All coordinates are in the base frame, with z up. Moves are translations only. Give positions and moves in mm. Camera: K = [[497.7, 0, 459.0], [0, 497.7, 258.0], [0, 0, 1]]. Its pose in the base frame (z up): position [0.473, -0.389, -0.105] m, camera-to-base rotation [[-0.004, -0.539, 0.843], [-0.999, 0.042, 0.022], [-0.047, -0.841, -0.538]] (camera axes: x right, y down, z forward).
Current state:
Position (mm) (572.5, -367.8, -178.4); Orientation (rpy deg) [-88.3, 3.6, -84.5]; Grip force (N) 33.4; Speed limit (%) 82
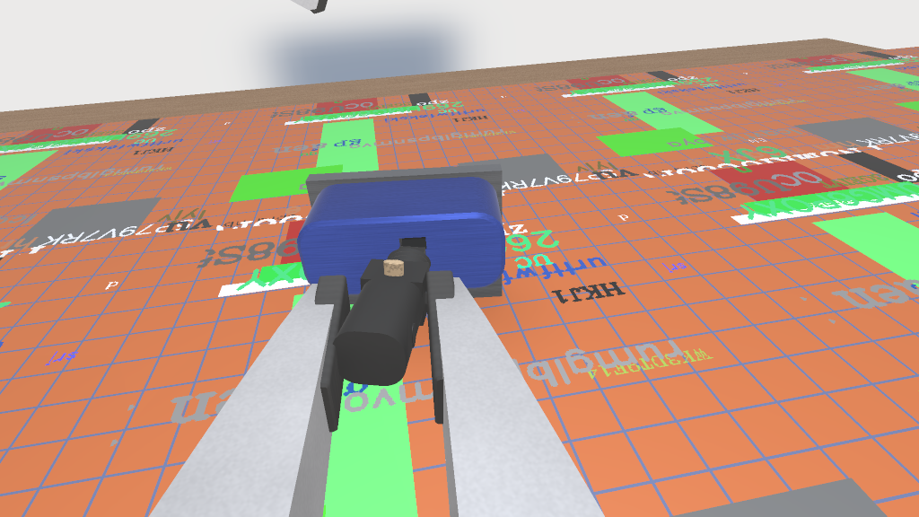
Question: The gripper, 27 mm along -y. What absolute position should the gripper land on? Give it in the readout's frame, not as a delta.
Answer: (572.5, -394.8, -178.4)
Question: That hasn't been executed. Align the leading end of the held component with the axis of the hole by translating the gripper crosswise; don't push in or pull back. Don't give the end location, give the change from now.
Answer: (0.0, 0.9, -3.3)
